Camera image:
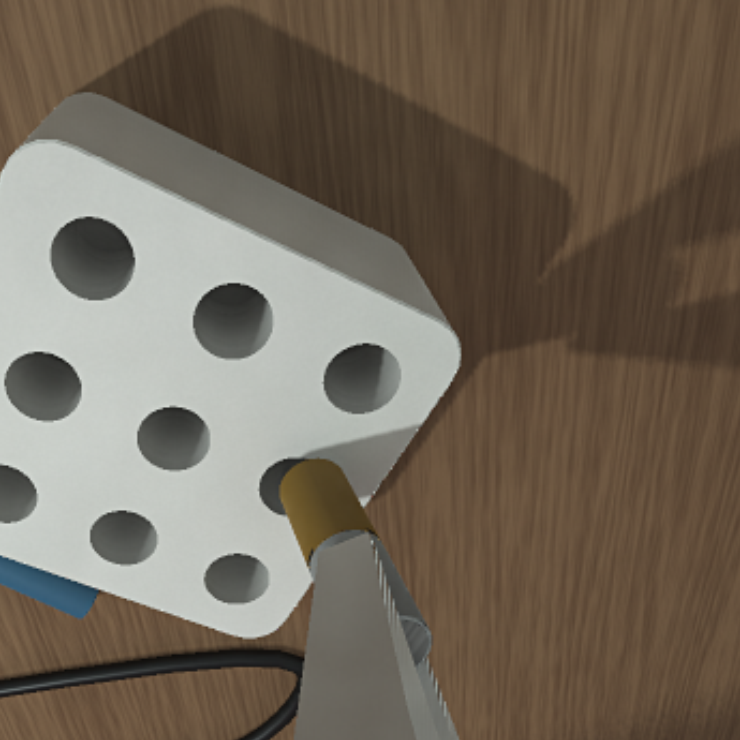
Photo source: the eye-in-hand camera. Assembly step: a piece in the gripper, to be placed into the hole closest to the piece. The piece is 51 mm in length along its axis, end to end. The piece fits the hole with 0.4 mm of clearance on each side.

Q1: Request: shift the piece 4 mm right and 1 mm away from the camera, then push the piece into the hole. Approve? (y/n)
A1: No. That move goes the wrong way. Swing the piece's tail end 9° left, pivoting on its tip. Move the piece 4 mm left and 1 mm away from the camera. Then guide it straight in.
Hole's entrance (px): (294, 487)
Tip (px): (312, 487)
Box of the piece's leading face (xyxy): [279, 457, 345, 515]
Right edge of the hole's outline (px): (329, 482)
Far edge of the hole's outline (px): (299, 516)
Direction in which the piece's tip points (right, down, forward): [-0.15, -0.54, 0.83]
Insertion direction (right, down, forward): [0.00, -0.57, 0.82]
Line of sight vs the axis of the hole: 34°
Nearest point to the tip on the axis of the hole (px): (295, 494)
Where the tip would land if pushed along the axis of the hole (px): (311, 480)
